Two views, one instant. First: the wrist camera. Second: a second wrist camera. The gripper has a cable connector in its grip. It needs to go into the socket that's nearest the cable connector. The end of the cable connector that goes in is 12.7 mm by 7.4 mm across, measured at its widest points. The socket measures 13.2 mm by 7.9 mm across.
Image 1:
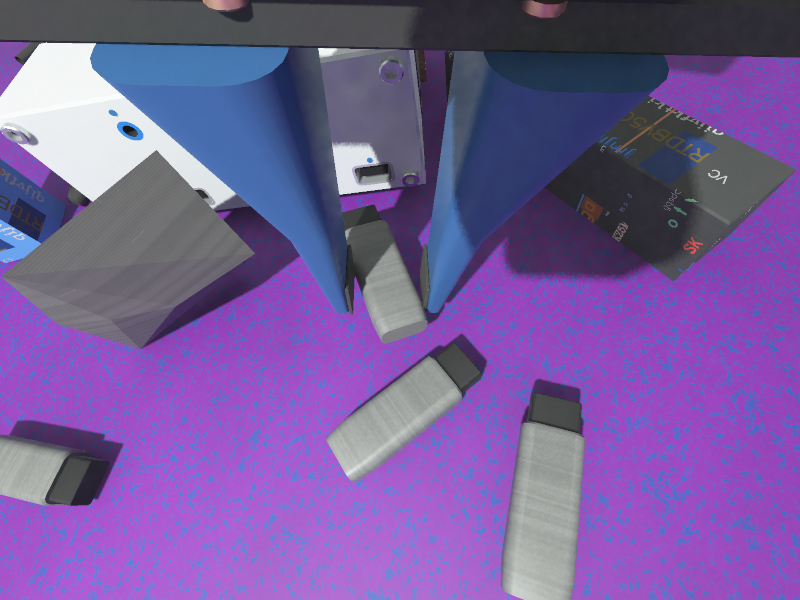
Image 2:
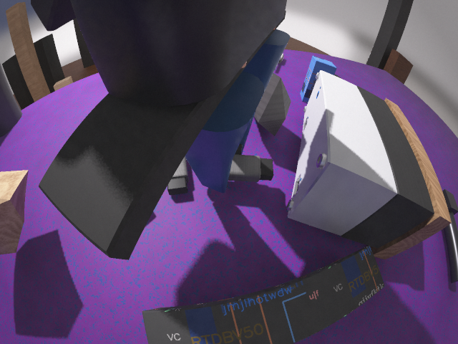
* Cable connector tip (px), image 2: (271, 169)
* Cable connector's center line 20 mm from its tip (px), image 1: (376, 260)
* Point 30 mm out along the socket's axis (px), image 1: (372, 240)
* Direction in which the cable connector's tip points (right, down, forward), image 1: [-0.34, -0.84, 0.42]
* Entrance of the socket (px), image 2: (296, 185)
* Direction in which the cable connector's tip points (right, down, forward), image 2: [1.00, 0.06, 0.00]
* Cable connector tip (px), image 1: (357, 215)

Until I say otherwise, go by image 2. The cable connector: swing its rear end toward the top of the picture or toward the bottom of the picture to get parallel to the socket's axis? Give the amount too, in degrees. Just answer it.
16 degrees up

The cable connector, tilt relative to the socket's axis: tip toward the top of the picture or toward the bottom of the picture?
Up
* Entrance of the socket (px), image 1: (373, 174)

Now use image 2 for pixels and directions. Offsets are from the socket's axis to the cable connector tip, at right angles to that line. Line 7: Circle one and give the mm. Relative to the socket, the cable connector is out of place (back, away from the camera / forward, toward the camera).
Back, away from the camera, 3.8 mm

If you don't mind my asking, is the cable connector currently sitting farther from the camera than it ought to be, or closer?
farther

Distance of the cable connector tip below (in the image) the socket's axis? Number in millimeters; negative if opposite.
-4.0

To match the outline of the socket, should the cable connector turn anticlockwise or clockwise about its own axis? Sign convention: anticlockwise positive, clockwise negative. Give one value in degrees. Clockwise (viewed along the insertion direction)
10

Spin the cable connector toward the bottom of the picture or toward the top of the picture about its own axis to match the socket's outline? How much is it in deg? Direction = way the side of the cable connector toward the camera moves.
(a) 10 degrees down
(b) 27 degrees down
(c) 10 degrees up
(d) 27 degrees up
c
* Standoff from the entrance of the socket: 18.4 mm

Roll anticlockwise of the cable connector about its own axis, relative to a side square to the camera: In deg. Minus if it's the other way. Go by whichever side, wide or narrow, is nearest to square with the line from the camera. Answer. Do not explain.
30
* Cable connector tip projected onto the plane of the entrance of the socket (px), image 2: (297, 179)
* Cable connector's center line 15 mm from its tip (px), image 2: (248, 168)
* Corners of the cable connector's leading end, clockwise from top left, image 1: (339, 212), (374, 203), (375, 217), (341, 226)

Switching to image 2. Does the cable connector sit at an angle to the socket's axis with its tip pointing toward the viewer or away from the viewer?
Away
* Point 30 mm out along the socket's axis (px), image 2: (252, 169)
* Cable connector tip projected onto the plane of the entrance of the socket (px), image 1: (359, 176)
